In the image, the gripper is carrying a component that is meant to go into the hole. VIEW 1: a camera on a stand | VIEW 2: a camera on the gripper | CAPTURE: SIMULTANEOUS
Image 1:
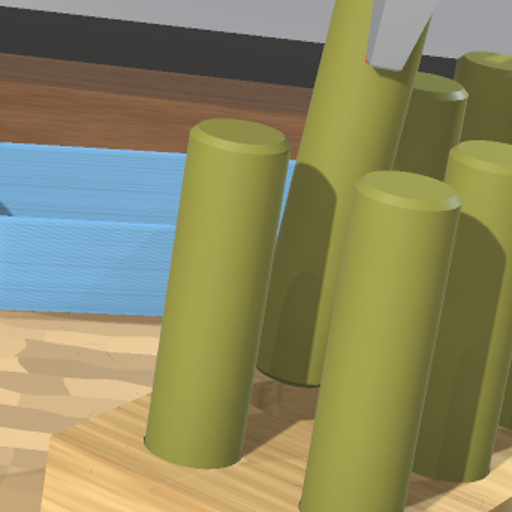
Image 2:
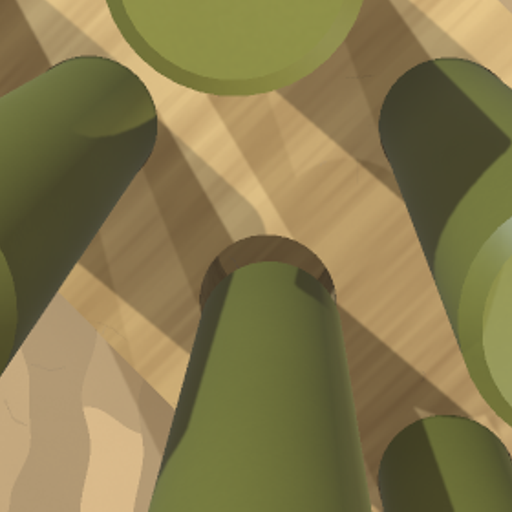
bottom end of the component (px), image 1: (292, 370)
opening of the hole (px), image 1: (290, 400)
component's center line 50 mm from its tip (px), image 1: (331, 214)
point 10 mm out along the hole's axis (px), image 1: (295, 369)
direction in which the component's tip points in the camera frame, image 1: [-0.21, 0.94, 0.28]
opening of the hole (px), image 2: (267, 302)
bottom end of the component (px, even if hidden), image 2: (270, 329)
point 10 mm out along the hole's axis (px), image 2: (265, 323)
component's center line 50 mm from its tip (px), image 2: (263, 463)
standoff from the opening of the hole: 9.9 mm
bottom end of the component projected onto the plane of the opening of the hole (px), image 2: (272, 308)
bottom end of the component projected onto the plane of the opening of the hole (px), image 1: (286, 401)

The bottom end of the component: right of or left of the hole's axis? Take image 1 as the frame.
left

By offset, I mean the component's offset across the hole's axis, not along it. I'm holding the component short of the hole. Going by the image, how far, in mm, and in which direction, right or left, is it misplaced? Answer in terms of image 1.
1.0 mm, left

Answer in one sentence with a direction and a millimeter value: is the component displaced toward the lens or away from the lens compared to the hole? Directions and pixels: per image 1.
It is displaced 1.2 mm toward the lens.

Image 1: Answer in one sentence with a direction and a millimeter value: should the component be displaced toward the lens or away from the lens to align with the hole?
It should be displaced 1.2 mm away from the lens.

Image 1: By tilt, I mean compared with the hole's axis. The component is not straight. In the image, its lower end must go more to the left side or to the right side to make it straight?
right

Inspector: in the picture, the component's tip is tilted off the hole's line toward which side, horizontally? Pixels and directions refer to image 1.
Left
